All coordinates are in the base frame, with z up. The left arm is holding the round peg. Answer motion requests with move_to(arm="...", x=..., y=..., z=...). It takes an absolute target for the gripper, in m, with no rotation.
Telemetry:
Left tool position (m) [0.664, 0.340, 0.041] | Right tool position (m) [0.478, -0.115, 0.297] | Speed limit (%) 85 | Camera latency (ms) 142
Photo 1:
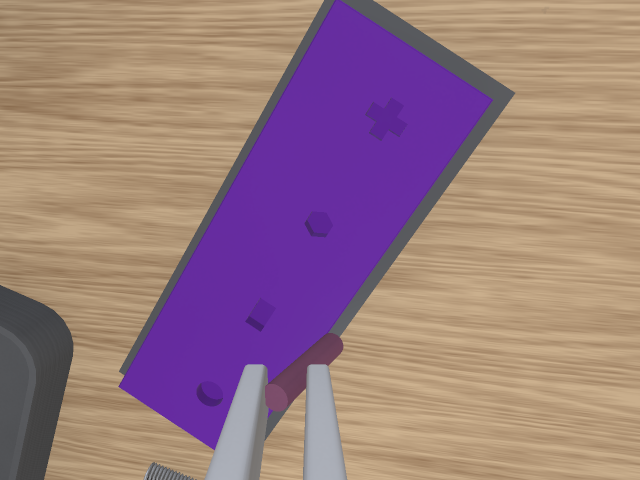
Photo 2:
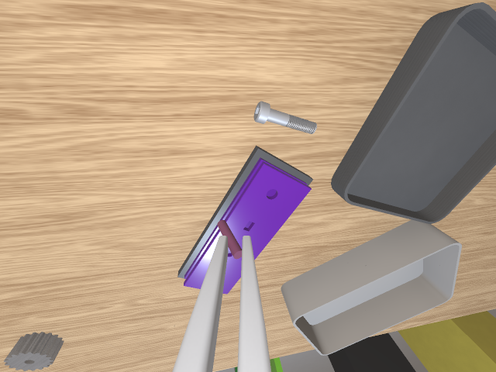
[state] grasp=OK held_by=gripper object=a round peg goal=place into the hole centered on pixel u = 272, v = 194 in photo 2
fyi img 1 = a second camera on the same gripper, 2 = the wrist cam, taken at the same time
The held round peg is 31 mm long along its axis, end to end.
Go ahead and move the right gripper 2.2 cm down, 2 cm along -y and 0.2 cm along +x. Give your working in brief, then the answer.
Now at [0.478, -0.115, 0.297]
Move by [0.002, -0.020, -0.022]
x: 0.478 + 0.002 = 0.480
y: -0.115 - 0.020 = -0.135
z: 0.297 - 0.022 = 0.275
Answer: move_to(arm="right", x=0.480, y=-0.135, z=0.275)
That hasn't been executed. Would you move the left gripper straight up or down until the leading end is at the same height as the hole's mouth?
move_to(arm="left", x=0.664, y=0.340, z=0.040)
